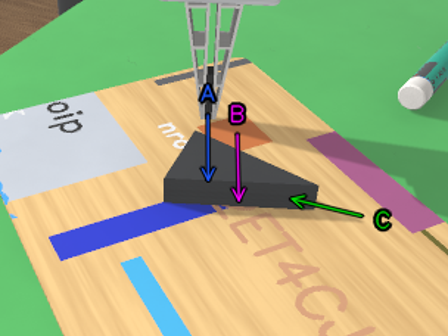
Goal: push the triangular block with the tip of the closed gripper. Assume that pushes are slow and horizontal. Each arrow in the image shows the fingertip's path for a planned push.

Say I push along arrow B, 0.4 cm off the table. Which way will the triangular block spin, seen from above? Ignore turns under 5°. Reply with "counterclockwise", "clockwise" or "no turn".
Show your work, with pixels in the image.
The push goes from (237, 134) to (238, 200).
In the image, it goes mostly down.
The center of mass is at (223, 175). Projected to the push's height, it's at (223, 181).
The push's line passes right of the center of mass.
Pushing down, right of the center of mass, turns it clockwise.
Answer: clockwise
